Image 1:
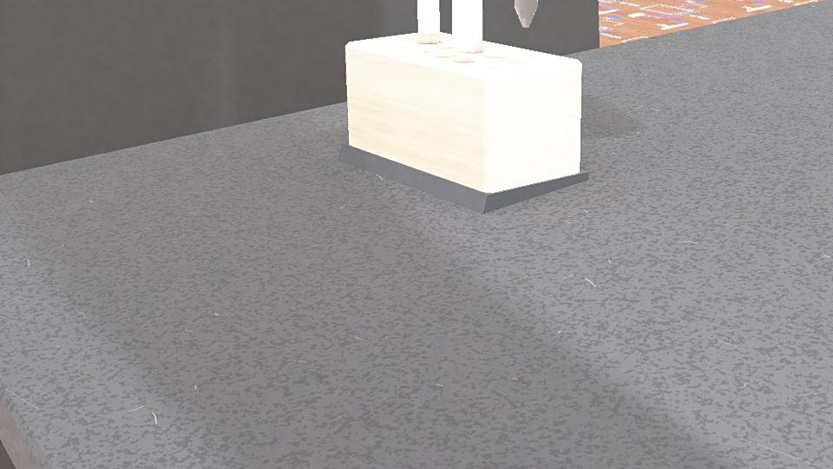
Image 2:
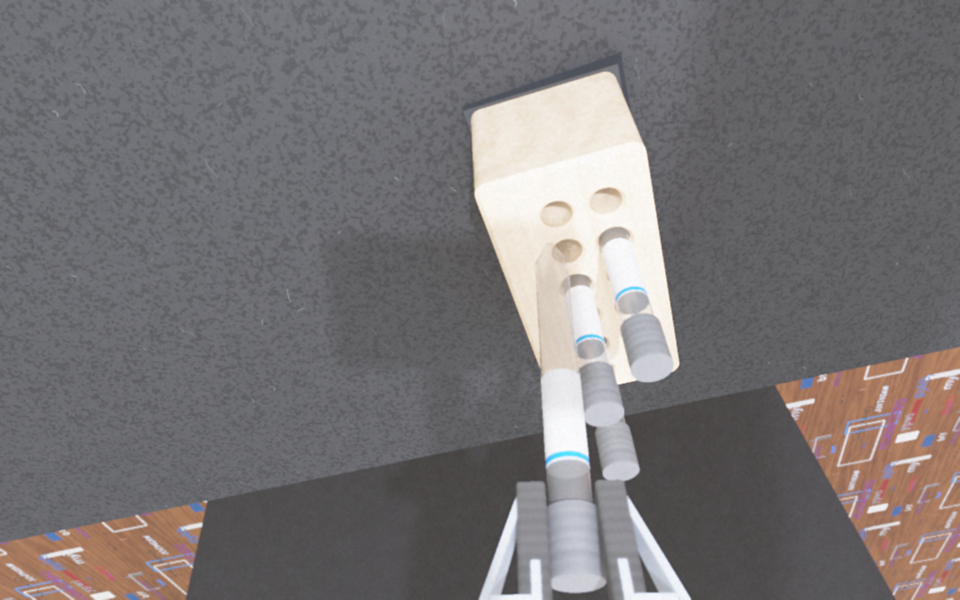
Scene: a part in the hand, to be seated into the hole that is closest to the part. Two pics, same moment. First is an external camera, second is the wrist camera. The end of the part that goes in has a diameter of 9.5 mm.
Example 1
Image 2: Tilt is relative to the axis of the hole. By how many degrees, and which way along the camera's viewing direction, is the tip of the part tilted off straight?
5° toward the camera
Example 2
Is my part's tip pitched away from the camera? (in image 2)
No.
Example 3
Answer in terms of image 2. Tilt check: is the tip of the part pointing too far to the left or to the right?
right
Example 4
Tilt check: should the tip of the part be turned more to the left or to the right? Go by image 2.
left
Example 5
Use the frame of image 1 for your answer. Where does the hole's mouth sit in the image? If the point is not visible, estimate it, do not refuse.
(517, 61)
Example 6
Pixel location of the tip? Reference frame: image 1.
(525, 27)
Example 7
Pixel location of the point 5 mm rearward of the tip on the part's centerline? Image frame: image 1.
(525, 15)
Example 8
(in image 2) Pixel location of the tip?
(549, 245)
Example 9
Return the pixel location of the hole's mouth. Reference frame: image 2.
(556, 216)
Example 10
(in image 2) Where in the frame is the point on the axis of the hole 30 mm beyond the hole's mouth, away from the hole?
(569, 280)
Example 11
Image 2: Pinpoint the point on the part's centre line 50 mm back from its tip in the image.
(561, 387)
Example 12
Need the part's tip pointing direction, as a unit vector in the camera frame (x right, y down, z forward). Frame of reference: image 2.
[0.01, -0.75, 0.66]
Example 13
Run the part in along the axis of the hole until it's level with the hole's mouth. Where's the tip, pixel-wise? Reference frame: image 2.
(544, 217)
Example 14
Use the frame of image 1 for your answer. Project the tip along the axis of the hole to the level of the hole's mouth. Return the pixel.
(525, 60)
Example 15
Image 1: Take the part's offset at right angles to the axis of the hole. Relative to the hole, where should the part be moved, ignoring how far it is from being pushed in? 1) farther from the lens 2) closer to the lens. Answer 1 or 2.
2
